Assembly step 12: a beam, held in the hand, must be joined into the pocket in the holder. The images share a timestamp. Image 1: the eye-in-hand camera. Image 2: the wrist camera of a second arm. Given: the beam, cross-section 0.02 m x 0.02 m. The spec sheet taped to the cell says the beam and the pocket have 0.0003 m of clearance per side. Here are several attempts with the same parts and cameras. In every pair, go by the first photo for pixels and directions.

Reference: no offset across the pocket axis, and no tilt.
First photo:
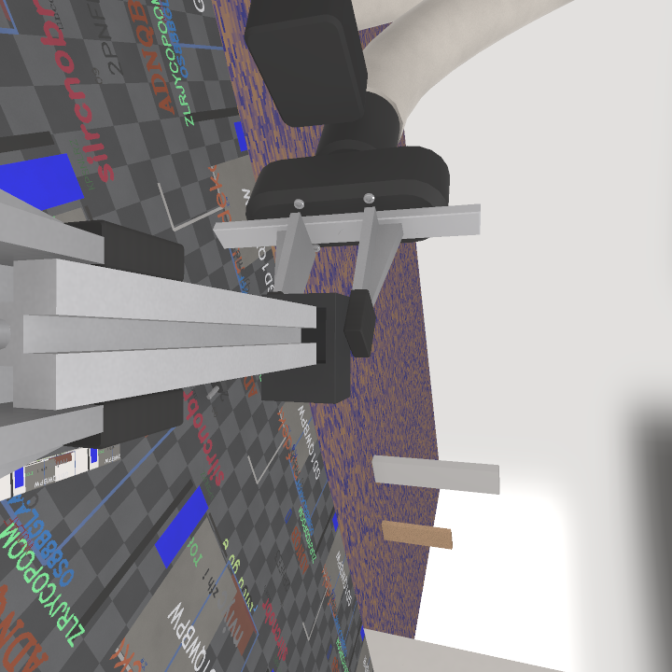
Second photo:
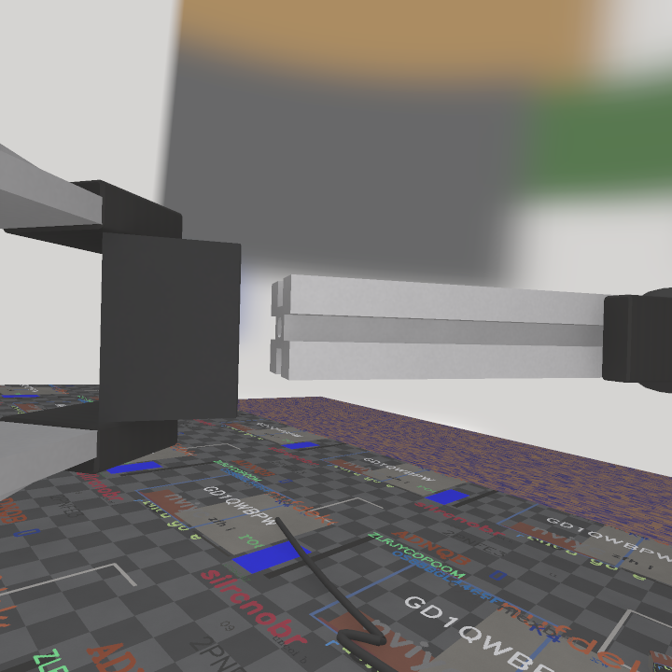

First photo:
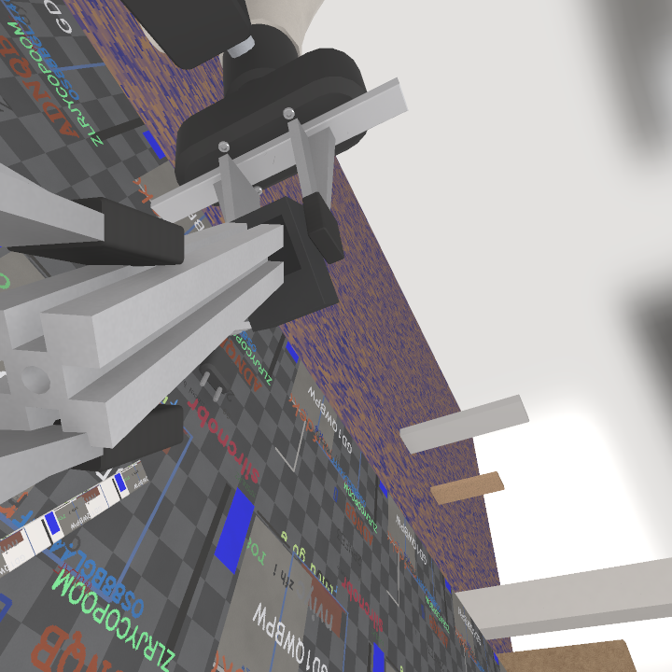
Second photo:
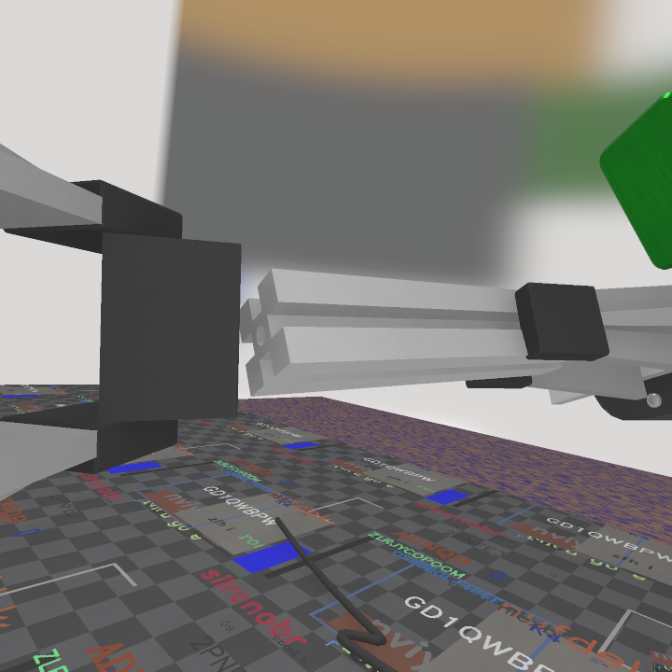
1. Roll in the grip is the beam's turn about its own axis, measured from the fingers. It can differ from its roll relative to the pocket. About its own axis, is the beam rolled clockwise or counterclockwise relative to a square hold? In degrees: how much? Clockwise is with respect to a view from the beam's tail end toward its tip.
clockwise, 4°

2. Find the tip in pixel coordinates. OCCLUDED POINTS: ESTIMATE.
[255, 252]

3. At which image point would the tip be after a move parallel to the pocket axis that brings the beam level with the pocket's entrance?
[262, 254]
